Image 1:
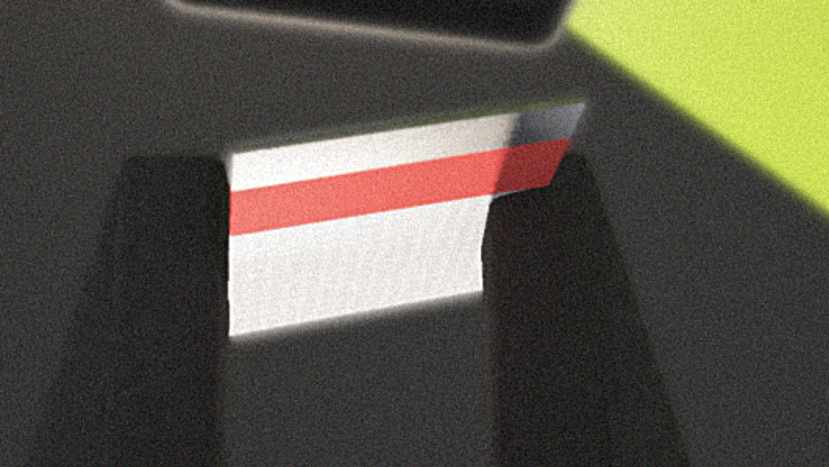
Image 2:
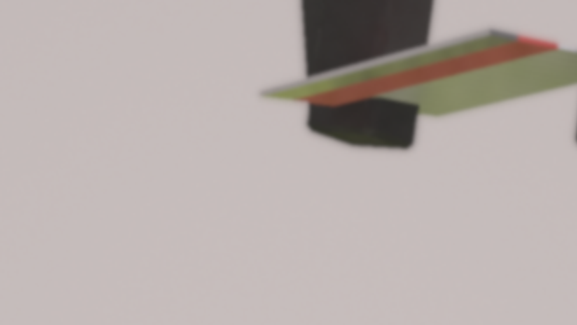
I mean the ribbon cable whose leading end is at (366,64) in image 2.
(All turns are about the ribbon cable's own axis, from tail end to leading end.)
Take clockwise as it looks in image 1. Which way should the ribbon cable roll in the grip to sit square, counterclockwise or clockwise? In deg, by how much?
Clockwise, 13°

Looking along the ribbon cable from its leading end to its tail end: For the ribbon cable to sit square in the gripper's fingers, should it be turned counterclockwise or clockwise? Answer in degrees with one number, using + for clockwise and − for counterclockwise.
13

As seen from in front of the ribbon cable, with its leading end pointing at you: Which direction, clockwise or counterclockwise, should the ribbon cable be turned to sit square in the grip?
Clockwise
